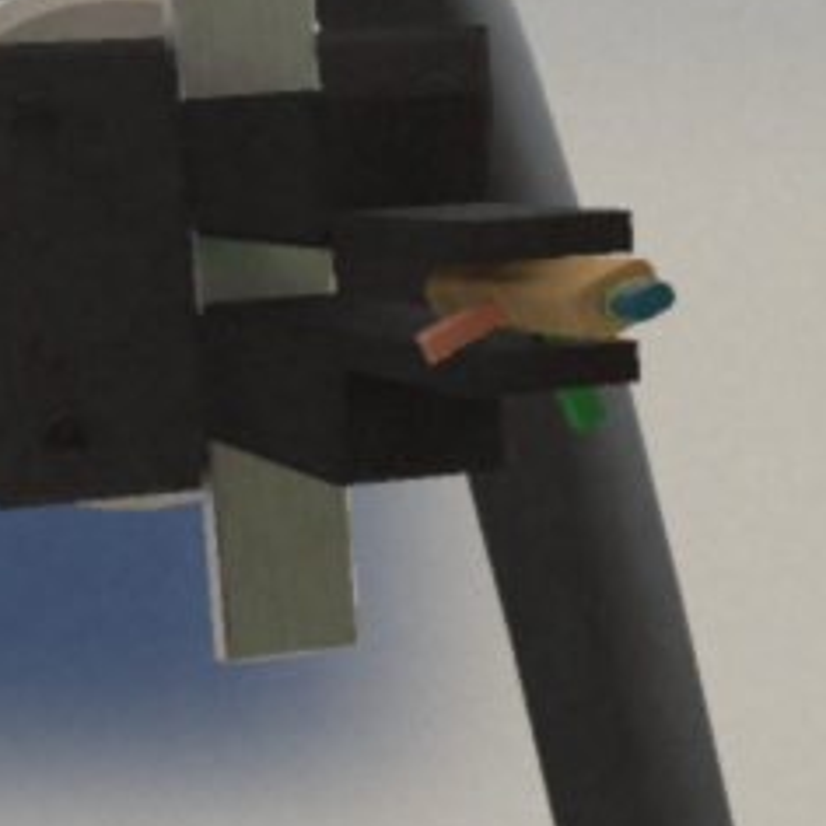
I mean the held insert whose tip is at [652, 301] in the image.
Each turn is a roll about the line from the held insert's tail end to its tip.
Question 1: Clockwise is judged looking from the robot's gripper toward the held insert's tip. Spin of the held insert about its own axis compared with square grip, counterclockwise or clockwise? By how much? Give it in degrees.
22 degrees clockwise
